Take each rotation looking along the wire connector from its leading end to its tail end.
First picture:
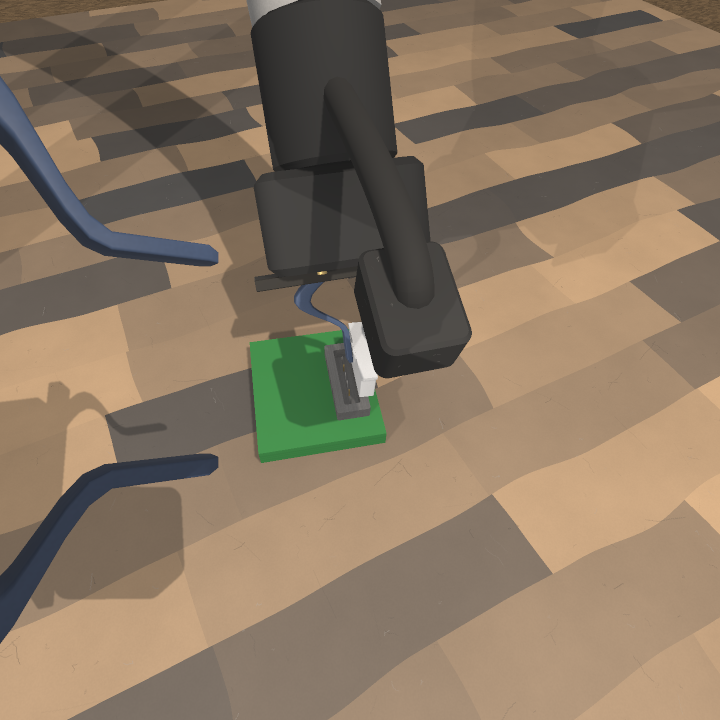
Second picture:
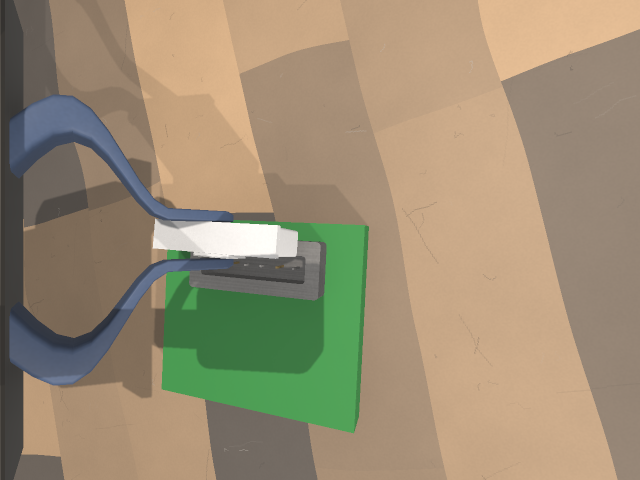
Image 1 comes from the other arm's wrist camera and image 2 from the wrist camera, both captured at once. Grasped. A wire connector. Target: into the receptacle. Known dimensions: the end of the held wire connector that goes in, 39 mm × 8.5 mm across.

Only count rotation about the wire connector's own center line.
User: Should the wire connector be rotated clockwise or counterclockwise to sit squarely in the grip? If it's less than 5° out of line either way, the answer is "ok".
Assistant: ok
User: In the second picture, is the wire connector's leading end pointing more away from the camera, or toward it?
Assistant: Away
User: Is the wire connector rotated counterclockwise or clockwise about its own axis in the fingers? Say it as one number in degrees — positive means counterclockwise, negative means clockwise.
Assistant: +3.6
